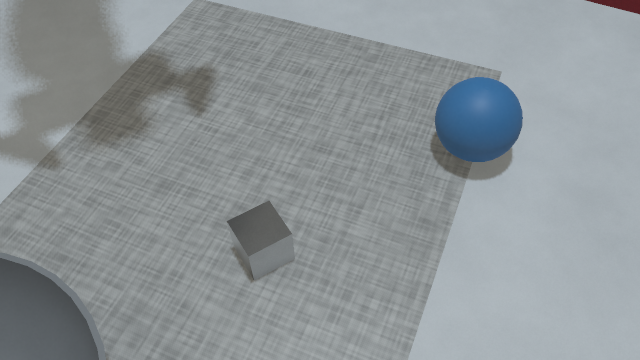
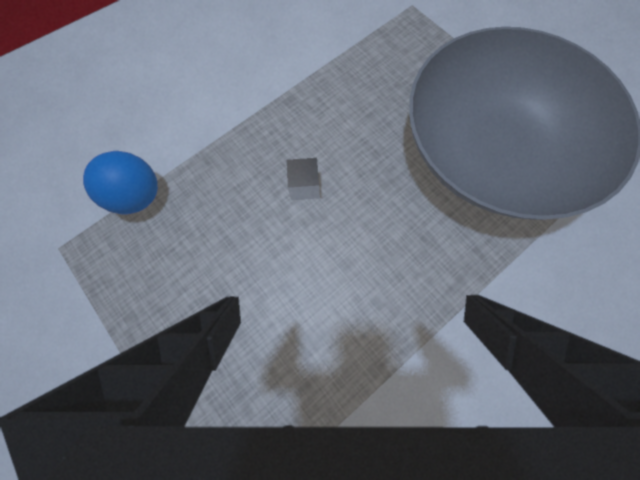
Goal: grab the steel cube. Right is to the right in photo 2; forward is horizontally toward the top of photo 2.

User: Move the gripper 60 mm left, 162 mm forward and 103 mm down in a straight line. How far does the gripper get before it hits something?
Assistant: All the way
